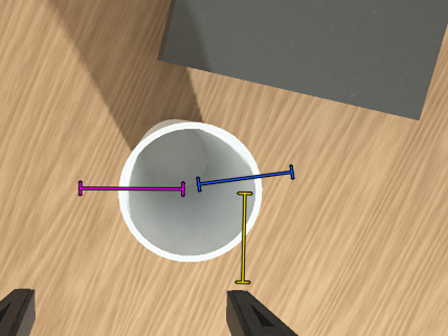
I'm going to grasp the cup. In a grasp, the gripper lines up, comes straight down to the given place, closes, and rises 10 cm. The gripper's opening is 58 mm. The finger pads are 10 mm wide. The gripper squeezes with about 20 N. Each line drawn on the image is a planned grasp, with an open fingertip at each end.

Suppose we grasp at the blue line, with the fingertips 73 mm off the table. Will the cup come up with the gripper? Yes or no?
Yes
